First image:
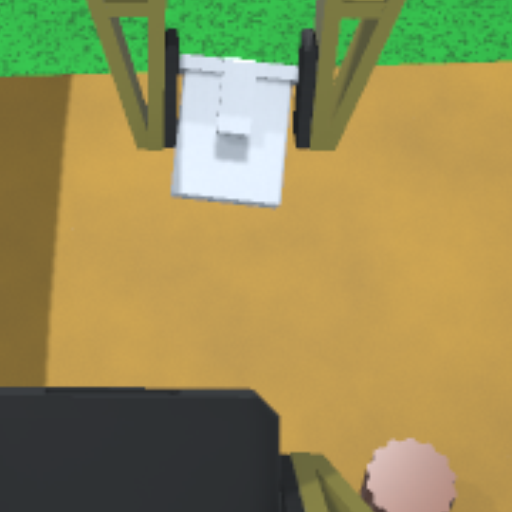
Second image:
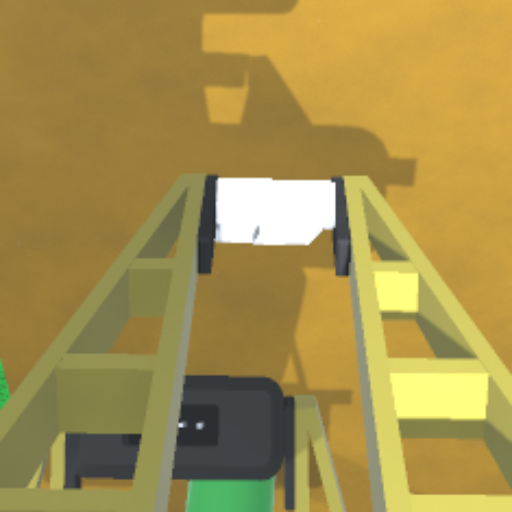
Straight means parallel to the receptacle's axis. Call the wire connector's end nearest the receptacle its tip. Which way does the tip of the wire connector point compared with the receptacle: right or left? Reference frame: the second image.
Left
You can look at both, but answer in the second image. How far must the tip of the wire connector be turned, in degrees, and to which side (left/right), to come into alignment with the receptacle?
6 degrees, right
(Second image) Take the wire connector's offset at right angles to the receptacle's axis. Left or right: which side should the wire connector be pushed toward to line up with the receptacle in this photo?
left
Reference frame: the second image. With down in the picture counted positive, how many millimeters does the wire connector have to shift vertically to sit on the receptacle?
28 mm
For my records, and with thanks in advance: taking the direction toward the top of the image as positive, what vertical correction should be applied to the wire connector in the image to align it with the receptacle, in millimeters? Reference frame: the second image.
-28 mm
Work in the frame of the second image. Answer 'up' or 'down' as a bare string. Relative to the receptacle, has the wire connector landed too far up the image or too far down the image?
up
